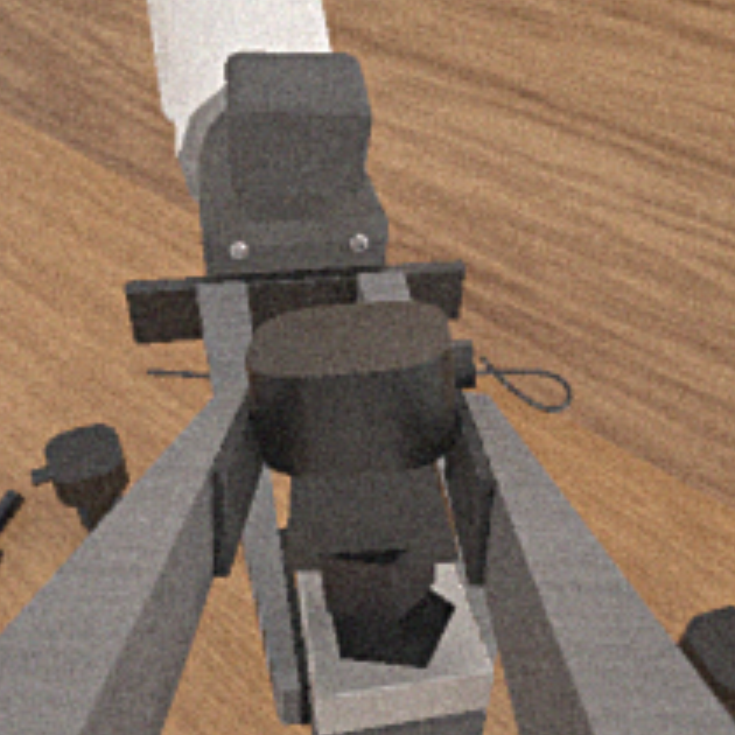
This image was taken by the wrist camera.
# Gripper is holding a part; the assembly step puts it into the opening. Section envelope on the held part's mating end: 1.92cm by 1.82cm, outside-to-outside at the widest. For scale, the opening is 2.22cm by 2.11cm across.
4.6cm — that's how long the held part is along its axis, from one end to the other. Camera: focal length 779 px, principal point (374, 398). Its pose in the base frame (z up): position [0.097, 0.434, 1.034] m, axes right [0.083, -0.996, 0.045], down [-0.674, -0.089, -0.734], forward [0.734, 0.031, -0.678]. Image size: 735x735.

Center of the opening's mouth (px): (389, 615)
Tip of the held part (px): (376, 588)
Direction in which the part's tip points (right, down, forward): [0.09, 0.90, 0.42]
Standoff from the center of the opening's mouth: 2.0 mm
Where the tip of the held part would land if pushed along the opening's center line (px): (376, 596)
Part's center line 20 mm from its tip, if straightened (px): (380, 500)
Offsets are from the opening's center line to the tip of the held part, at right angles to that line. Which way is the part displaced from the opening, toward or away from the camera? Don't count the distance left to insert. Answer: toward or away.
away
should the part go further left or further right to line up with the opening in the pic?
further right
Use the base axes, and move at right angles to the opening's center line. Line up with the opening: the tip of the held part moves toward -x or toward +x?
-x
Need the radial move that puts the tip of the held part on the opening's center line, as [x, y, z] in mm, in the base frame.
[-3.9, -2.4, 0.6]
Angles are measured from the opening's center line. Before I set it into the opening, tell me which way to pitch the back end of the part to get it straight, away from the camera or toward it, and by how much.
Toward the camera by 10°
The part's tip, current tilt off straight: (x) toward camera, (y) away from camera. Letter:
x
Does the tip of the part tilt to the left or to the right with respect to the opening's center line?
Right
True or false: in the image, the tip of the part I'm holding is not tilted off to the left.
True
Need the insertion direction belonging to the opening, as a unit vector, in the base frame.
[-0.13, -0.03, -0.99]
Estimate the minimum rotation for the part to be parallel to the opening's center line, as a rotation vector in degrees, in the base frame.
[7, -9, -1]
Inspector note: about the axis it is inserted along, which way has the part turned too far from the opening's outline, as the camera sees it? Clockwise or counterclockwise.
clockwise
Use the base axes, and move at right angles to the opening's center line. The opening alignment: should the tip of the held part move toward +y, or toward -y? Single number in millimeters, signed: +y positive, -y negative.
-2.4
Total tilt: 12 degrees
